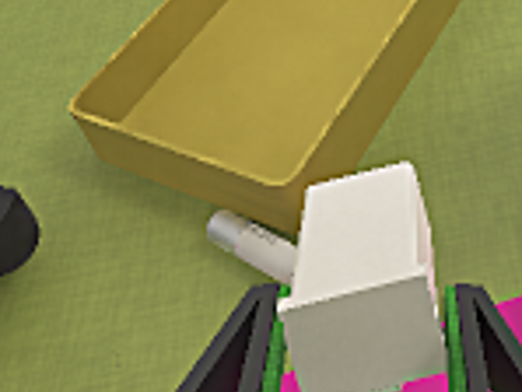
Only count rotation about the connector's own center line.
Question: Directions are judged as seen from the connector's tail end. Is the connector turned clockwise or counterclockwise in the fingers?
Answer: Counterclockwise
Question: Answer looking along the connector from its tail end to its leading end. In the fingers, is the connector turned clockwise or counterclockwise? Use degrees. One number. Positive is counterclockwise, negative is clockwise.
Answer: 16
